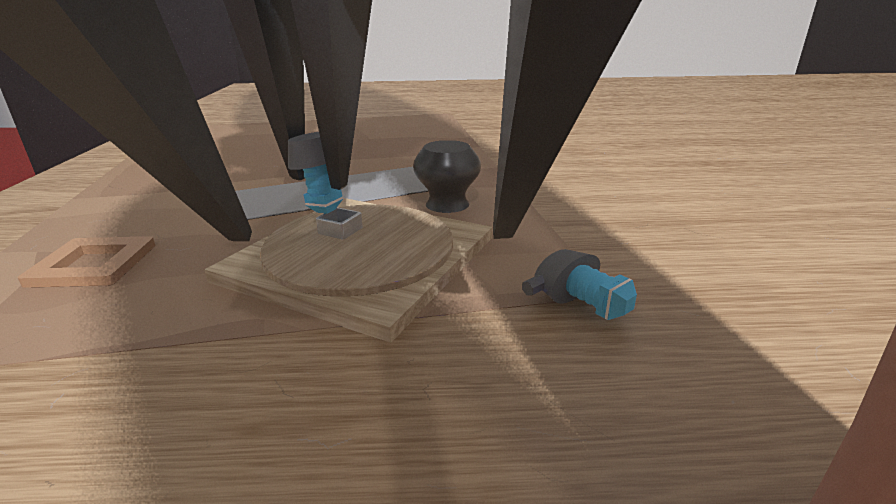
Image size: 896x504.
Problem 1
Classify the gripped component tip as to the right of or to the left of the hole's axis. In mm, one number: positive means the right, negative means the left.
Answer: -6

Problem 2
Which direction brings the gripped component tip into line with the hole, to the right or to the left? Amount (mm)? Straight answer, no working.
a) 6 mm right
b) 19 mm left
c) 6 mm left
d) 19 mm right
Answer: a

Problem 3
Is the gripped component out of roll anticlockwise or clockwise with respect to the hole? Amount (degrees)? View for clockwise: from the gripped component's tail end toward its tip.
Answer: 0°

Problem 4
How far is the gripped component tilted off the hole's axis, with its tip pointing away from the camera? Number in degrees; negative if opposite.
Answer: -5

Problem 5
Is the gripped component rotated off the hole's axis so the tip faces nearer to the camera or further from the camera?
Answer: nearer

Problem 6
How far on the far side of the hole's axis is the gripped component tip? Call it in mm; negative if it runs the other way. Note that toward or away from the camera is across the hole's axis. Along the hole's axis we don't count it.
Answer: +4

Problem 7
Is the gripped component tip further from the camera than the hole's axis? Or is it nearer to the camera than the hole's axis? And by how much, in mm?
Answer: further, 4 mm

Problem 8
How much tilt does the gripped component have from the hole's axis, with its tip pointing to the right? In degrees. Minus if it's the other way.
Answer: +3

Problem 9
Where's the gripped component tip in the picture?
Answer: (326, 210)

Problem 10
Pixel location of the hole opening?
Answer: (338, 215)

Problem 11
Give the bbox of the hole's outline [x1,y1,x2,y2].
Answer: [318, 208, 358, 222]

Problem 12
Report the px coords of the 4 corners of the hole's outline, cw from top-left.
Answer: (318, 217), (336, 208), (358, 212), (341, 222)

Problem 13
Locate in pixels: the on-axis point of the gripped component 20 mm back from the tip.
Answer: (318, 173)

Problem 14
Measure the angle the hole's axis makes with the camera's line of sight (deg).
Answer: 68°

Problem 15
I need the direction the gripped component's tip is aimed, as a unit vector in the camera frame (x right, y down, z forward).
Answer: [0.09, 0.91, 0.39]

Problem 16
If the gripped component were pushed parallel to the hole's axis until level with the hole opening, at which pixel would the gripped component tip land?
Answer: (326, 213)
